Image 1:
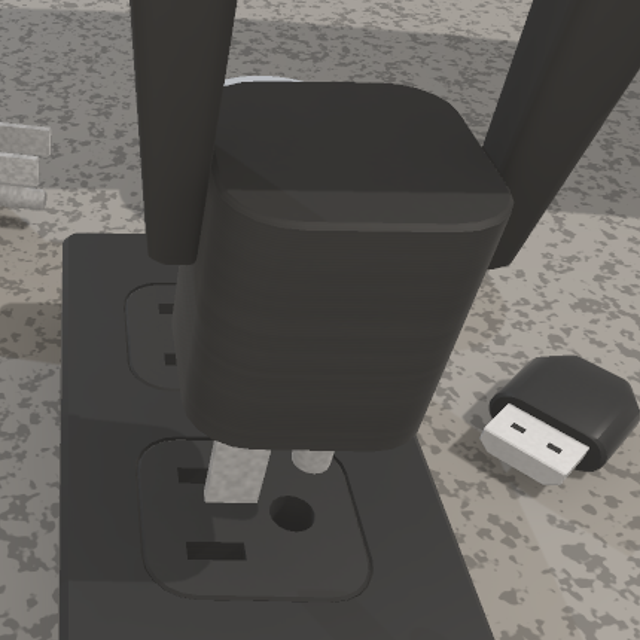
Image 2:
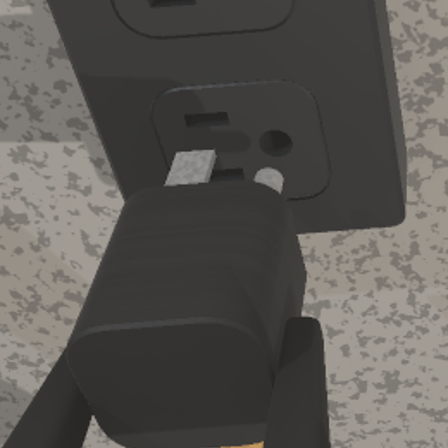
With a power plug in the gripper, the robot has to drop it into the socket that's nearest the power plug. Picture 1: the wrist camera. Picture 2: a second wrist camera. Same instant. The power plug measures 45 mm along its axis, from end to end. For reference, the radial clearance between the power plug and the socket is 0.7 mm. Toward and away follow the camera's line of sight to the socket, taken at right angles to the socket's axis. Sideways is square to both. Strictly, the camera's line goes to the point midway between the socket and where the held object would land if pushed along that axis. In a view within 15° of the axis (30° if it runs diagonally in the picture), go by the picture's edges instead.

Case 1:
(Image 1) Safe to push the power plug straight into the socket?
Yes. It's lined up and straight, so push it straight in.
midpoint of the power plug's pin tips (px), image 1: (263, 461)
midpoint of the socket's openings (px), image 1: (248, 512)
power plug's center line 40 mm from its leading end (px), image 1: (334, 189)
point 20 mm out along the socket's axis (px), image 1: (275, 409)
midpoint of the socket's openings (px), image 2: (243, 146)
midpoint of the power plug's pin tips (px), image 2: (235, 179)
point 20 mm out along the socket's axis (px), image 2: (223, 218)
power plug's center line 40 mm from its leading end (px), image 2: (187, 362)
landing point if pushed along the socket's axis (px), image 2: (245, 144)
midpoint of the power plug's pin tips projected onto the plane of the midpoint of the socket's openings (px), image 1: (250, 510)
